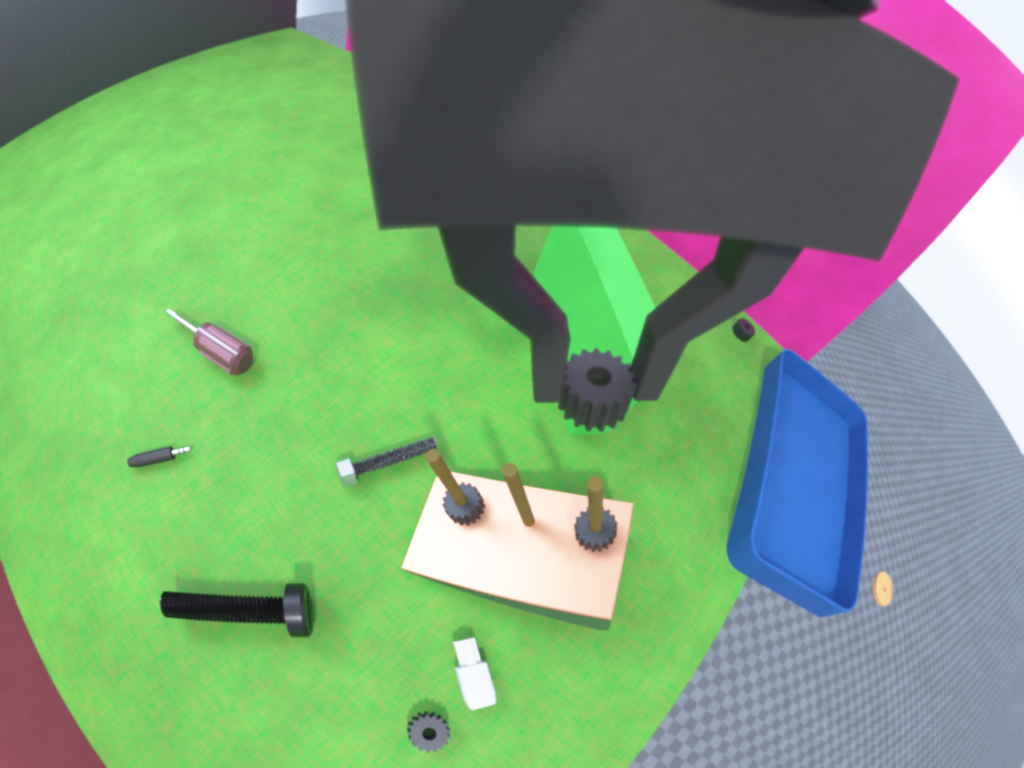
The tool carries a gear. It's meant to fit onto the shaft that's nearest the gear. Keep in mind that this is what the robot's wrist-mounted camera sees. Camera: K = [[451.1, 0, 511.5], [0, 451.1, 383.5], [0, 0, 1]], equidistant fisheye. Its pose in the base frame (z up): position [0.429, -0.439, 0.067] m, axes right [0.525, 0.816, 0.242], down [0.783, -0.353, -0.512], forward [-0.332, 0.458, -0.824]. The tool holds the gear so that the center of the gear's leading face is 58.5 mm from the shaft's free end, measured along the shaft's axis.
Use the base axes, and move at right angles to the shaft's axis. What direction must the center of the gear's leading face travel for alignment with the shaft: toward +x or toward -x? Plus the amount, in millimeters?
0.7 mm +x
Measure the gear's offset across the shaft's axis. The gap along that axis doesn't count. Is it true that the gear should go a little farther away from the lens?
No
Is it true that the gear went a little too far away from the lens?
Yes
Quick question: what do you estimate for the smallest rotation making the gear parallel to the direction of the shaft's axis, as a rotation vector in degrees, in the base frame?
[9, -5, 1]
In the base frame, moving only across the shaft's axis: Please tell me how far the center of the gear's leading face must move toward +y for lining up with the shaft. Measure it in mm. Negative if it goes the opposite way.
-0.5
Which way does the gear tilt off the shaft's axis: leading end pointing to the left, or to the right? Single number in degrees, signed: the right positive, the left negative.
-10
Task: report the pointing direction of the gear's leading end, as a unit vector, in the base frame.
[0.23, 0.12, -0.97]
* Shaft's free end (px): (595, 483)
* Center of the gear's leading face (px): (592, 401)
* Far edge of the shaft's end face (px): (595, 476)
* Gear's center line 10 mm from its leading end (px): (597, 381)
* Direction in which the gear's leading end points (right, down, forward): [-0.02, 0.63, 0.77]
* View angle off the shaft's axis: 25°
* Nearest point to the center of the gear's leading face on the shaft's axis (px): (592, 404)
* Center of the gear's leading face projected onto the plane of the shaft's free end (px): (595, 481)
